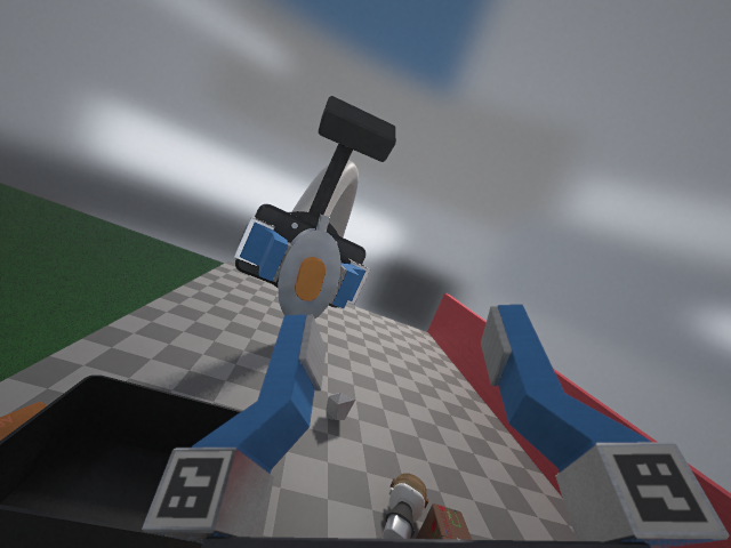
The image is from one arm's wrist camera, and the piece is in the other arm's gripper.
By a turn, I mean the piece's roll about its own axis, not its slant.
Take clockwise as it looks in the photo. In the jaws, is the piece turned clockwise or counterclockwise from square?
counterclockwise
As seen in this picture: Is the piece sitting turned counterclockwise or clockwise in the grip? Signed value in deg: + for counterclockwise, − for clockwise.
8
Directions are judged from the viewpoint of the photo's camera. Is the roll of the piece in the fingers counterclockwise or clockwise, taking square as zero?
counterclockwise
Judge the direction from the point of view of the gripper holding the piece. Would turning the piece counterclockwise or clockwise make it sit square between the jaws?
counterclockwise
